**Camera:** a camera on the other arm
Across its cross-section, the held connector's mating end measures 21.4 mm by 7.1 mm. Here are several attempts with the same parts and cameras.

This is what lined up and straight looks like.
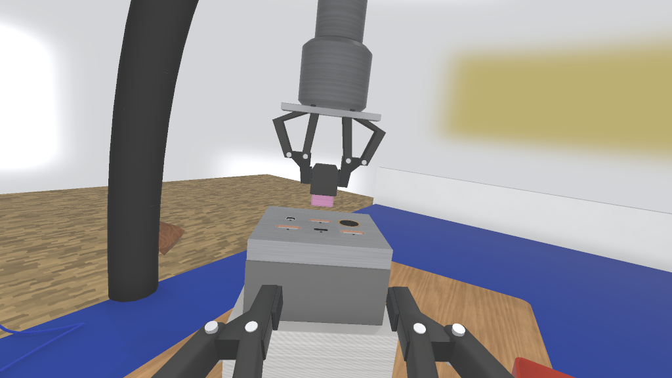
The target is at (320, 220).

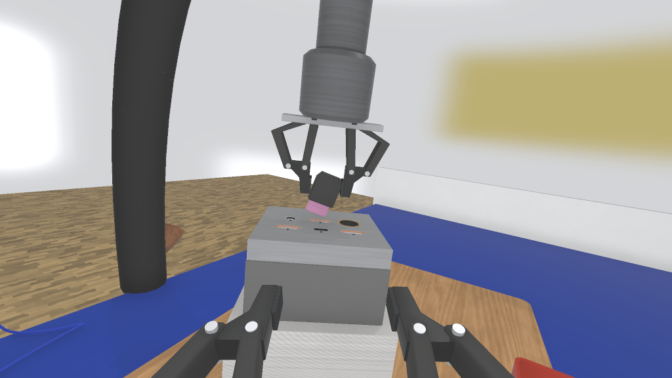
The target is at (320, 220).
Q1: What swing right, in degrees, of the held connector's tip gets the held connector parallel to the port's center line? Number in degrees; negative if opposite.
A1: 16.9
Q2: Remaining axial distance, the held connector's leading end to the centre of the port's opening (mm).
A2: 8 mm

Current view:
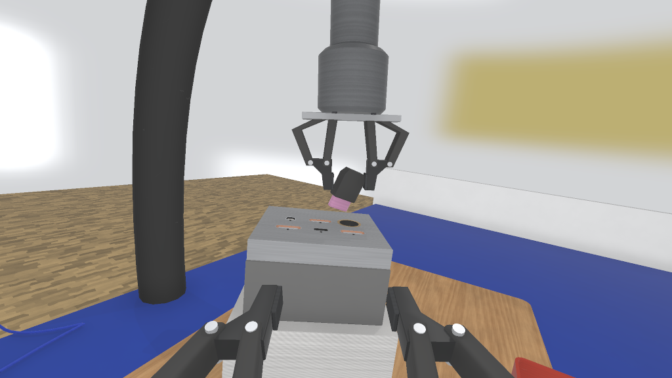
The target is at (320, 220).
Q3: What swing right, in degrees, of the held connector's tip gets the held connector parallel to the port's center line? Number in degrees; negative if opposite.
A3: 19.5
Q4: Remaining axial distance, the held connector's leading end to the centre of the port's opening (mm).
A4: 14 mm

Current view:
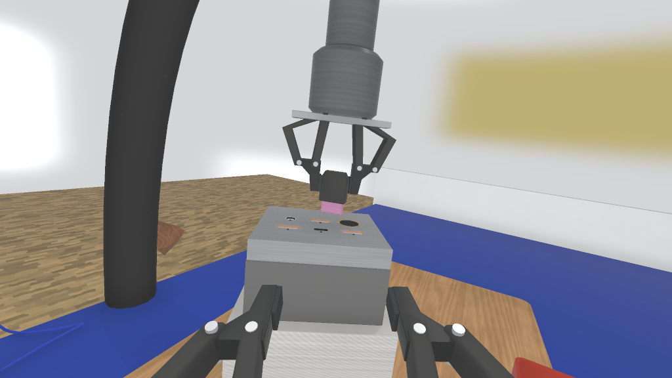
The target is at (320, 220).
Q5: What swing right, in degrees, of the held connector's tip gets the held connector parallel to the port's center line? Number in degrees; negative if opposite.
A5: 0.0
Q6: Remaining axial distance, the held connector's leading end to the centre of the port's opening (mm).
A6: 10 mm

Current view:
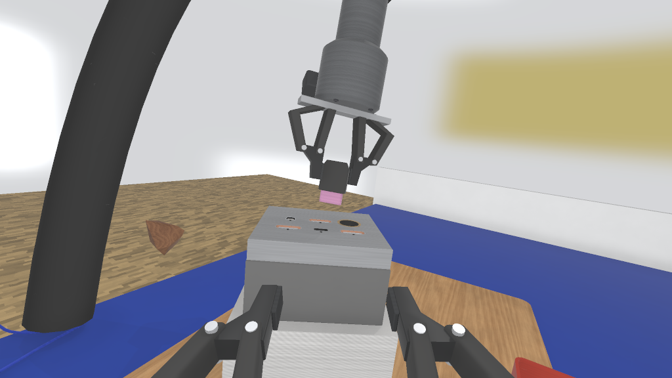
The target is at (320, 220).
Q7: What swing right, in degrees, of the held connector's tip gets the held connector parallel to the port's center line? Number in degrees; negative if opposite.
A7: 4.0
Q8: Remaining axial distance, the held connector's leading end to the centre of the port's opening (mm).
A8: 20 mm

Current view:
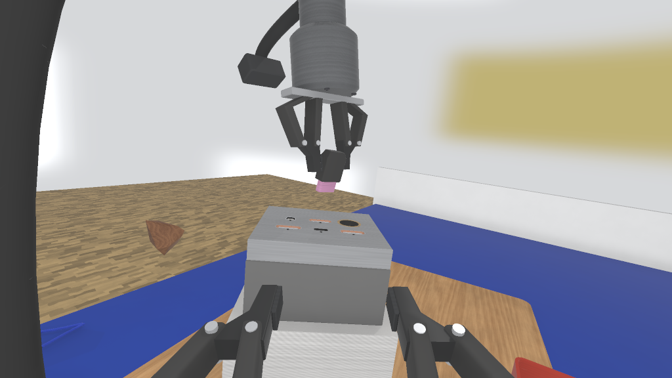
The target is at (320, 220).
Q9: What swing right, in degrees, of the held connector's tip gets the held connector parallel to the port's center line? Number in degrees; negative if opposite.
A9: 8.6
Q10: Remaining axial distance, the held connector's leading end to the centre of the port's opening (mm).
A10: 29 mm

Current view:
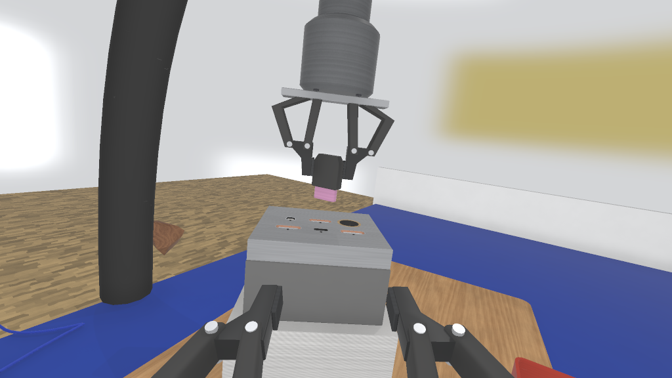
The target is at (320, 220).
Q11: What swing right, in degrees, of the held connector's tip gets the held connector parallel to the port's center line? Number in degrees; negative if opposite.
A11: 0.6
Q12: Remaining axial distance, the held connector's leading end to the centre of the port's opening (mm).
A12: 26 mm

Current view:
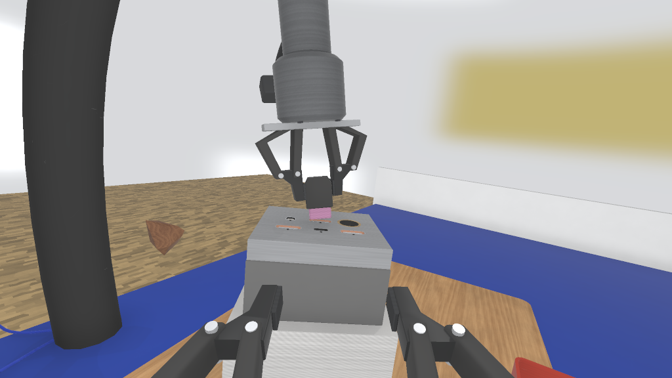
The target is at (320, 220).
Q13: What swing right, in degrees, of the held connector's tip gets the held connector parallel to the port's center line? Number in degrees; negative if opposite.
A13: -9.9
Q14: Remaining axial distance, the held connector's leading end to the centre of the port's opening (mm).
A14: 4 mm
